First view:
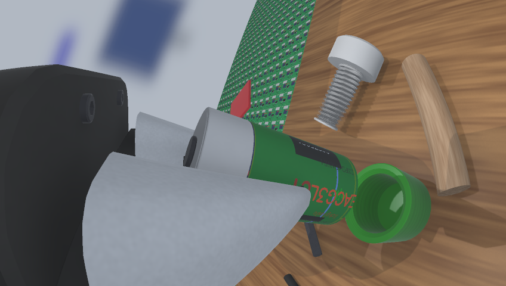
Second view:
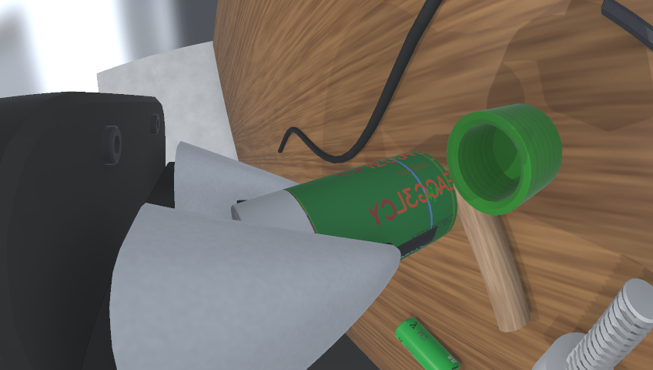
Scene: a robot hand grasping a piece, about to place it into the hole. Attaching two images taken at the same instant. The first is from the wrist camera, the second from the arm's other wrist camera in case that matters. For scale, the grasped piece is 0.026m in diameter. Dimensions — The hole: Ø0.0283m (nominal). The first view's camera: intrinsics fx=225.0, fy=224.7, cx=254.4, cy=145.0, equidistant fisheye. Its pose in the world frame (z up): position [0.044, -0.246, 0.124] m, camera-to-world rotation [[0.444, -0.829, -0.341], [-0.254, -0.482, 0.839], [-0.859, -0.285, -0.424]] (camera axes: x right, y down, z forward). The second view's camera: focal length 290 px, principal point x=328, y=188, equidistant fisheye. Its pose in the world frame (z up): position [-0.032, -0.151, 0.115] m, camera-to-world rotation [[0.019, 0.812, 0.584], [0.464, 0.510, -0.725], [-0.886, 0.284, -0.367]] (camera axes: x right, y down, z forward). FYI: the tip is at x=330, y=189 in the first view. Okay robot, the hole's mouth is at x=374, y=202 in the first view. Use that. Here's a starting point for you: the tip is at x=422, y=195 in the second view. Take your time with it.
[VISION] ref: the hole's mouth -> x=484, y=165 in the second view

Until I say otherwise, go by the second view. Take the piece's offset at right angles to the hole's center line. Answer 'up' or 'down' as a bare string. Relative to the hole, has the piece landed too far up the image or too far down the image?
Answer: down

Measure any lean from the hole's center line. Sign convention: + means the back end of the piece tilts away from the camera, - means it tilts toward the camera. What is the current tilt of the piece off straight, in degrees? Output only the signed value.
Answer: -3

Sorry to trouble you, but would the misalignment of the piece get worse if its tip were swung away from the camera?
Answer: Yes
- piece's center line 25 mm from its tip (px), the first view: x=272, y=174
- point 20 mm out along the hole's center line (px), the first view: x=349, y=197
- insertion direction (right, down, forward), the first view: [0.86, 0.29, 0.42]
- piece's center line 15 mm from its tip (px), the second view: x=381, y=212
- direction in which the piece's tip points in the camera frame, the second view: [0.86, -0.28, 0.42]
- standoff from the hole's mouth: 31.7 mm
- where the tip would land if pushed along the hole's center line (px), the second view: x=485, y=168
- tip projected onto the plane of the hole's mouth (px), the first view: x=374, y=199
